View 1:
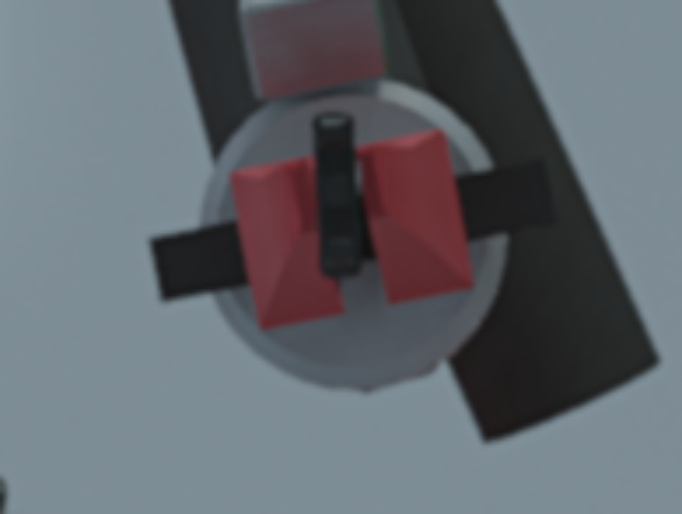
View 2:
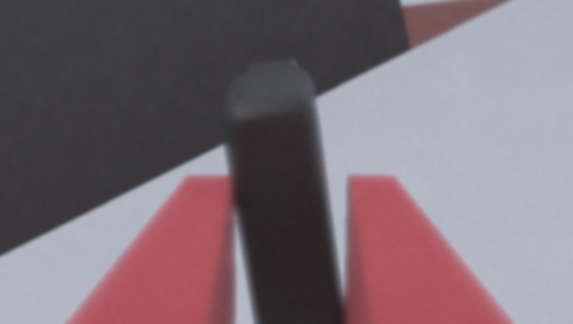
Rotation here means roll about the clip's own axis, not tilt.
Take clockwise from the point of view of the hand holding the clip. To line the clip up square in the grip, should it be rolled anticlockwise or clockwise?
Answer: clockwise
